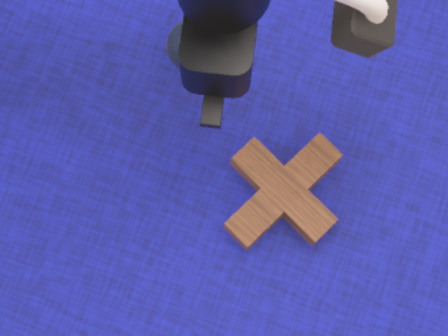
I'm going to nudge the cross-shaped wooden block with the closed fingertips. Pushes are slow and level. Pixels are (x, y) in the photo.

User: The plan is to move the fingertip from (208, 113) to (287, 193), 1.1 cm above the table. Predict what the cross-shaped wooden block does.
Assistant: It slides along with almost no turn.
